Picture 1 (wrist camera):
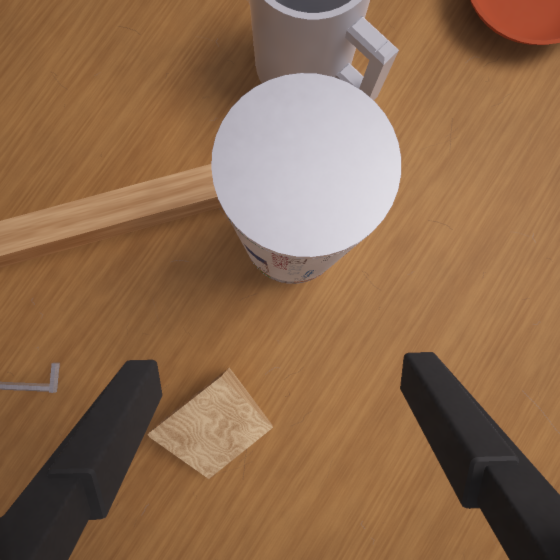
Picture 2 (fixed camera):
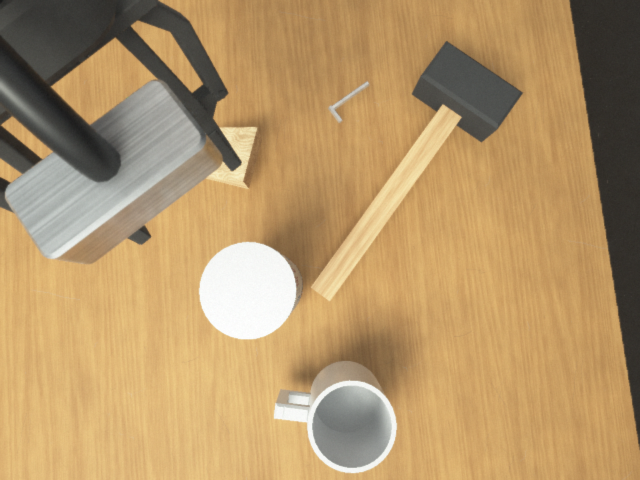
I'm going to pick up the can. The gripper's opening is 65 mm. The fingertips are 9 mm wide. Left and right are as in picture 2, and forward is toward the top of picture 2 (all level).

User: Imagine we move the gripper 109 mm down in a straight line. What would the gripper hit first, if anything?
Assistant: Nothing
